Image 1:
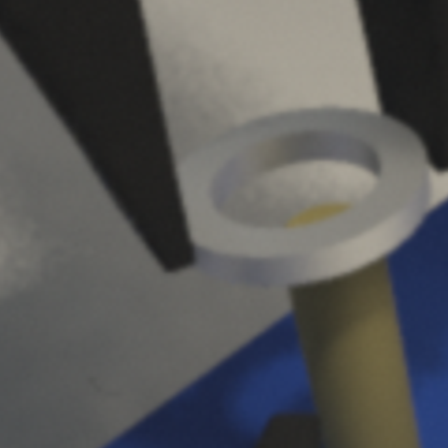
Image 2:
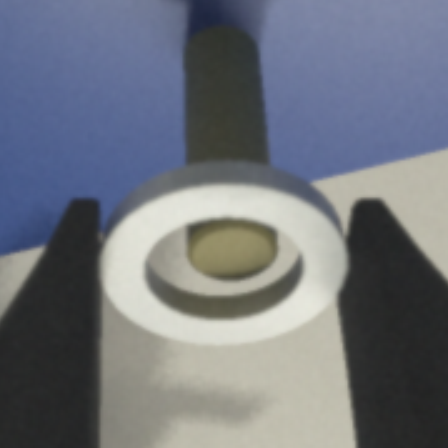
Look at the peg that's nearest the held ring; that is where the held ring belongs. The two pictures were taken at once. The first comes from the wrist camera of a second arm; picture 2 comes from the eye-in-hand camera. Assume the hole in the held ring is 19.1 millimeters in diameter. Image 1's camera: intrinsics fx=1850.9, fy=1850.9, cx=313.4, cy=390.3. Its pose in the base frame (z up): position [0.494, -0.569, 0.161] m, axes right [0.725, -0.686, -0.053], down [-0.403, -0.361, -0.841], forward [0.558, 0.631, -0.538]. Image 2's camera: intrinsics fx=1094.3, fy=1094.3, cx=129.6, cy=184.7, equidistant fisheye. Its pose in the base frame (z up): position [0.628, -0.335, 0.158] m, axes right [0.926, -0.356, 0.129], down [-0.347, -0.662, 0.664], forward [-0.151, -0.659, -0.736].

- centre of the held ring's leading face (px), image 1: x=301, y=208
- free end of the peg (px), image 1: x=327, y=228
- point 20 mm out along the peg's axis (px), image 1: x=295, y=70
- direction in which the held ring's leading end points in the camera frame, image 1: [0.17, 0.76, 0.62]
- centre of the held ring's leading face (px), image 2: x=222, y=246
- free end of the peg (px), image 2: x=232, y=255
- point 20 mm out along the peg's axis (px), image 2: x=238, y=390
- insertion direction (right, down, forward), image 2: [0.02, -0.71, 0.70]
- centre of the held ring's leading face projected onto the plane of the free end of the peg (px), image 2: x=222, y=237
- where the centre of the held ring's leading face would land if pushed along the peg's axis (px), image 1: x=303, y=219
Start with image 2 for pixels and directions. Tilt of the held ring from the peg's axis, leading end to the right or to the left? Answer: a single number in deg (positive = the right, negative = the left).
0
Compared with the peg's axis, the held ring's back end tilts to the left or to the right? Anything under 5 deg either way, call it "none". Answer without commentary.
none
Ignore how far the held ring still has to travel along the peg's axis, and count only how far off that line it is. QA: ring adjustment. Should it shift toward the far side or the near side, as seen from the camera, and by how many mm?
Far side, 4 mm
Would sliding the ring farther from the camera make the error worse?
No
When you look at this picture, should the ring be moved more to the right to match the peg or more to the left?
right
